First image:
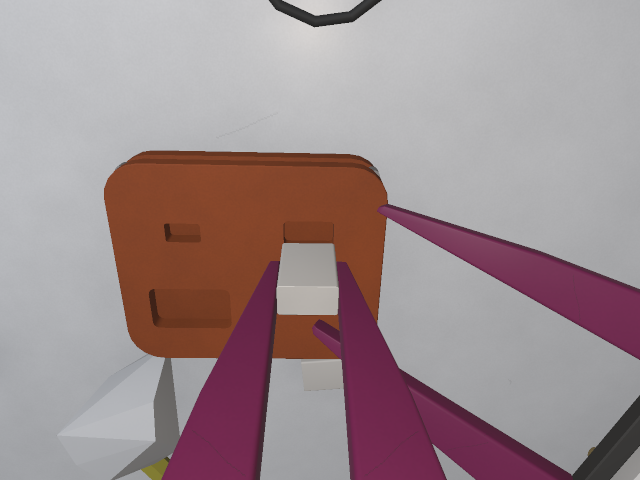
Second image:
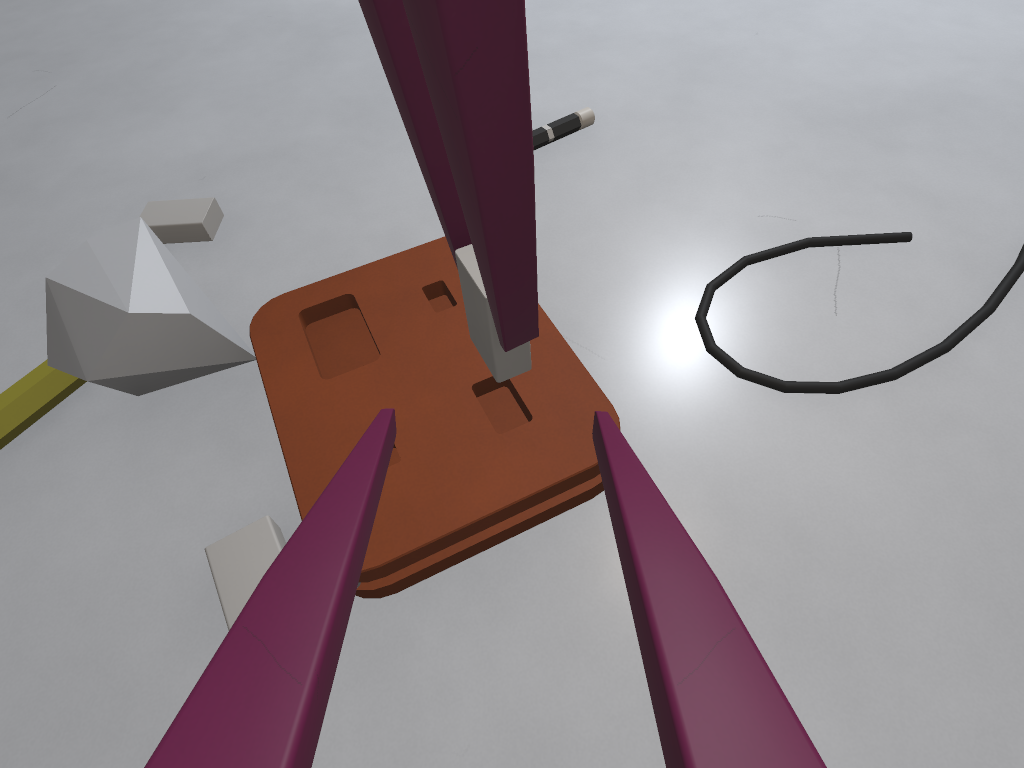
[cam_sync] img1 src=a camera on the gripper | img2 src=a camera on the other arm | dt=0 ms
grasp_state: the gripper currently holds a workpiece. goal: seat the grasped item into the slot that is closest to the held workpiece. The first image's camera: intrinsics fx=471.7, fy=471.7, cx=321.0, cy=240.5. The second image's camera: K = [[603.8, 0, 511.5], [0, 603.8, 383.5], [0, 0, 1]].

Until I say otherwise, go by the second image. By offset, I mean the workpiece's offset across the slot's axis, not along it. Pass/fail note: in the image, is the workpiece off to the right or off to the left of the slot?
Off to the right

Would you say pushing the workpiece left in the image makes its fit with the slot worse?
No

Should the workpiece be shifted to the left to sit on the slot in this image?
Yes
